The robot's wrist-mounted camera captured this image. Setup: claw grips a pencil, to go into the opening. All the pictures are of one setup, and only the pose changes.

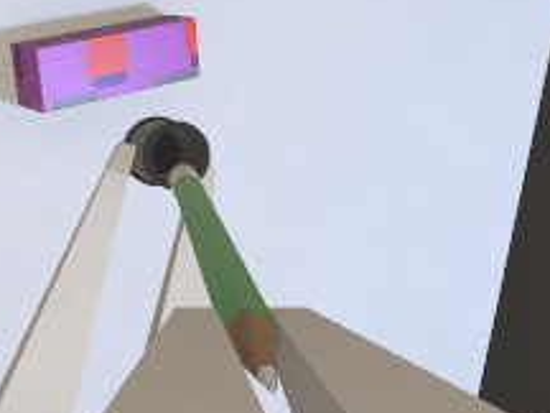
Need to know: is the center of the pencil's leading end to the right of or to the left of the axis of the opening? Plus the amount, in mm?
Left, 0.2 mm
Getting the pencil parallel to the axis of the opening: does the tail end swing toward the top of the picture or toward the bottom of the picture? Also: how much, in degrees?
Up, 5°
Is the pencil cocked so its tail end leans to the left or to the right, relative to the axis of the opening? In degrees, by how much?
Left, 6°

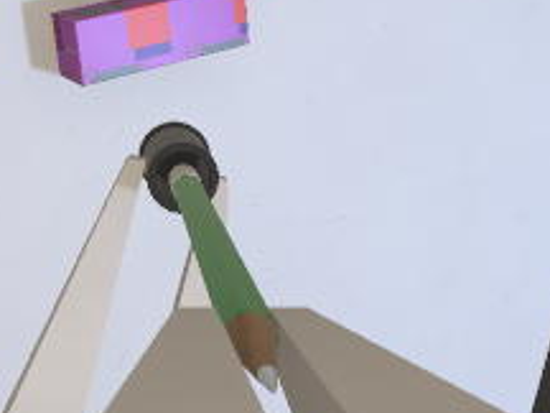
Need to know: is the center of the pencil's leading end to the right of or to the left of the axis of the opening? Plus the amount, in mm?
0.0 mm
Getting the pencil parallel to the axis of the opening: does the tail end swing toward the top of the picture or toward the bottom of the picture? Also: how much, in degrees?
0°
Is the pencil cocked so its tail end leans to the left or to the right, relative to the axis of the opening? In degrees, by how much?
0°

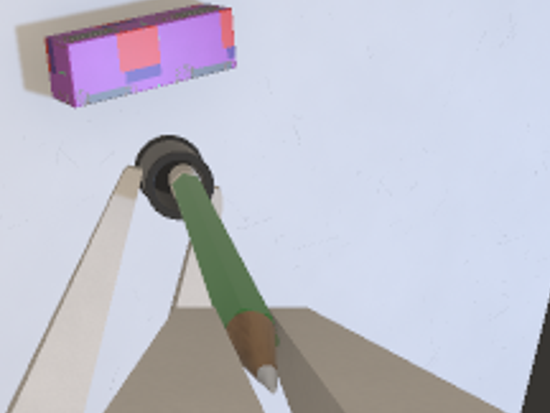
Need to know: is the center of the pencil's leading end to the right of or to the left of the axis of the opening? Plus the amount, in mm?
Right, 0.1 mm
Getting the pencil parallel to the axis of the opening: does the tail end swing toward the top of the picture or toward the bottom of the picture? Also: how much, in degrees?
Up, 2°
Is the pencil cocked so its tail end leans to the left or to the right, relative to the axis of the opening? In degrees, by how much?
Left, 1°

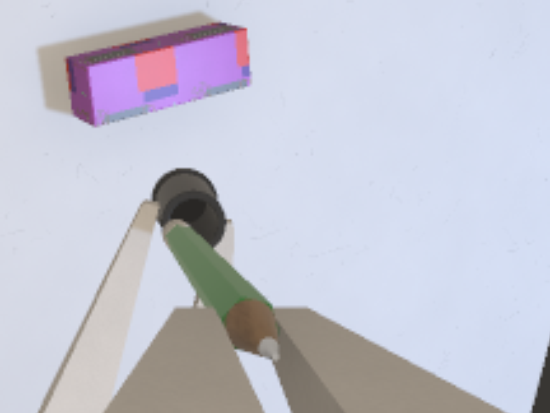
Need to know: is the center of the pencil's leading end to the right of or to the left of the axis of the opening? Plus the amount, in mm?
Left, 6.3 mm
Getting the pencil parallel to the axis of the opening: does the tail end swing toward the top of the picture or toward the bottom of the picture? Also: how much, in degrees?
Down, 6°
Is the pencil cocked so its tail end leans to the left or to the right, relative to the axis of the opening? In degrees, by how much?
Right, 1°

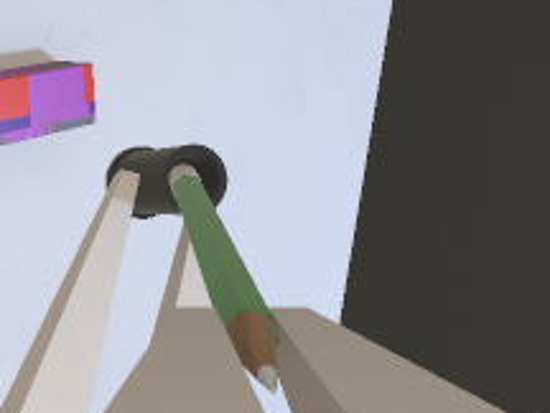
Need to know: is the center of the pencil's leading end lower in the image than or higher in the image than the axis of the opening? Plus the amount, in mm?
Higher, 0.5 mm
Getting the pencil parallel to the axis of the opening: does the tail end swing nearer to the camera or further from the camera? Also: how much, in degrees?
Further, 21°
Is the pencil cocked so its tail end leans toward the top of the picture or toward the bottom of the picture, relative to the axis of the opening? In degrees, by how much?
Down, 9°
